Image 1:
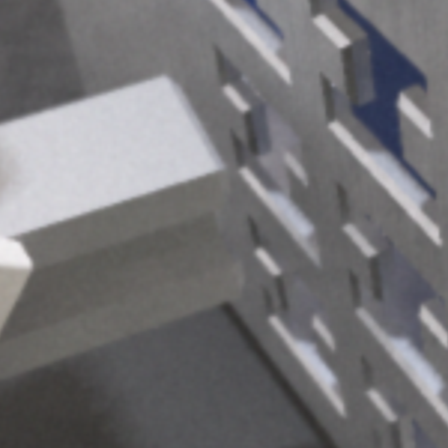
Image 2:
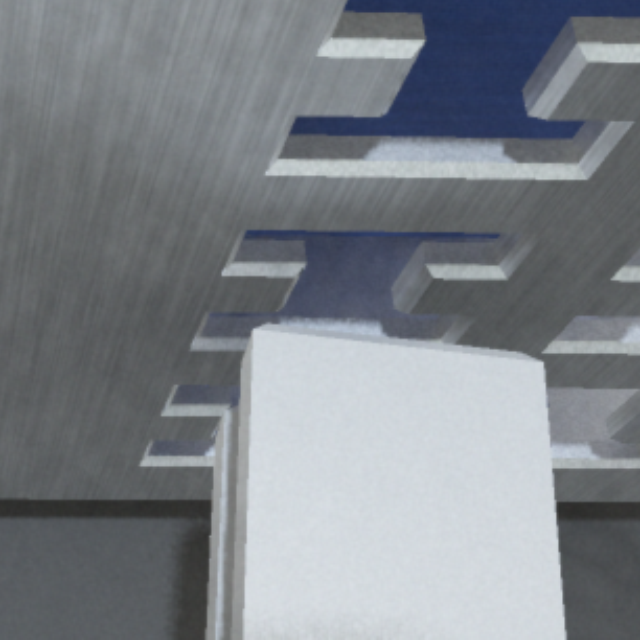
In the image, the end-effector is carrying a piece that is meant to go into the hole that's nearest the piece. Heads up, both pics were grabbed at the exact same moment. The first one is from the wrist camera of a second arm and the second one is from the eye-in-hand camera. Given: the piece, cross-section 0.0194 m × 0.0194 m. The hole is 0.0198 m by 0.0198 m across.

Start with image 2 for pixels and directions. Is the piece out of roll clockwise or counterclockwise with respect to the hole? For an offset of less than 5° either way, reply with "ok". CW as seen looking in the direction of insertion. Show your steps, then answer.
Across its leading end, its midline runs from [249, 375] to [485, 402]
Matched to the hole, that would run from [249, 373] to [483, 405]
So it's rolled about 3° counterclockwise
Answer: ok

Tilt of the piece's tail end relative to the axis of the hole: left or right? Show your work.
Leading end at [366, 389]
10 mm back along its center line: [367, 520]
If it were straight, that would be at [386, 524]
The difference has a component of 17.5 px left
At about 14.71 px/mm, that's 17.5 / 14.71 = 1.2 mm
Its tail end leans asin(1.2 / 10) = 7° that way, so its leading end points right
Answer: left

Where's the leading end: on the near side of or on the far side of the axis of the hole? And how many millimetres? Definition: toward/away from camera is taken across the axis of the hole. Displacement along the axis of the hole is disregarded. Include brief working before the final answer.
Image 2: leading end at [366, 389], hole at [353, 296]
Image 1: leading end at [211, 182], hole at [266, 155]
Let g be the gap along the axis, d the offset away from image 2's camera, and s the offset to the right in image 2
s ≈ 0.0 mm
In image 2 it looks 6.8 mm out along the axis: 0.92 g + 0.4 d = 6.8
In image 1 it looks 0.1 mm across the axis (down is positive): 0.89 d + 0.45 s = 0.1
Solving: g = 7.3 mm, d = 0.1 mm
Answer: 0.1 mm to the far side

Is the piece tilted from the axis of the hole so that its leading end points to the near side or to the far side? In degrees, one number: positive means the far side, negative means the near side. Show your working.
If it were straight, the piece would be seen about 70° from end-on
It's seen about 65° from end-on
Its tail end leans 70 - 65 = 5° to the near side, so its leading end points to the far side
Answer: +5
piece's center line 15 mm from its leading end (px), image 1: [87, 222]
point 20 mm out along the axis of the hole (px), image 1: [113, 227]
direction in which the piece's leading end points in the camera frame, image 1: [0.91, -0.29, 0.30]
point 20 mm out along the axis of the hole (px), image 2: [392, 561]
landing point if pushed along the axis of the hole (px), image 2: [352, 296]
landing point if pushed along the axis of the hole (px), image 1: [267, 156]

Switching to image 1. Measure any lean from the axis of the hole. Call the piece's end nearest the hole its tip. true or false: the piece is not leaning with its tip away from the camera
true

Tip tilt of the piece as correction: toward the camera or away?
As correction, the tip should be tilted 4° away from the camera.
